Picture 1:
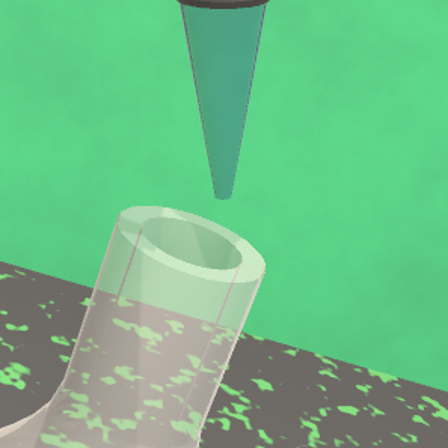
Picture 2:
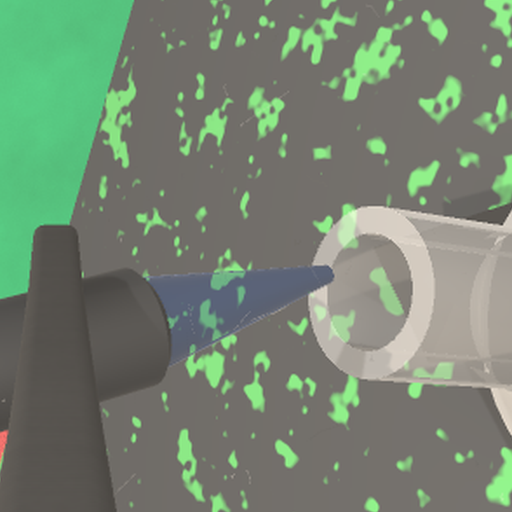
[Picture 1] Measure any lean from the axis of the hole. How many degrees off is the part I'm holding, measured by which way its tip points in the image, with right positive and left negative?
19°
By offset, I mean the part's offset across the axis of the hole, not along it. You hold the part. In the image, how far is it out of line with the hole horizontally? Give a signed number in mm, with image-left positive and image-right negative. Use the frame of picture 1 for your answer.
-1.7 mm
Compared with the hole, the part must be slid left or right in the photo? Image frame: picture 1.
Left
